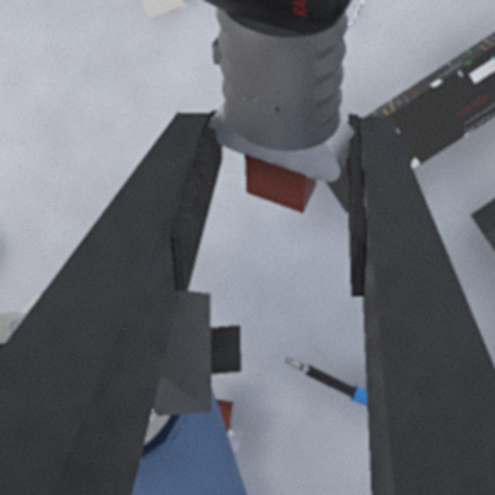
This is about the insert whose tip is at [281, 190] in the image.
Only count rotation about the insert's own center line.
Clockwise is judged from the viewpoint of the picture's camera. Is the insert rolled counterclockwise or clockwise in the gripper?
clockwise
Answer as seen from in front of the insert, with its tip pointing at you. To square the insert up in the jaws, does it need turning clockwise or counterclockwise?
clockwise
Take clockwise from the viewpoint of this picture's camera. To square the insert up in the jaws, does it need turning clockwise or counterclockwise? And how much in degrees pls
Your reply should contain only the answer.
20° counterclockwise
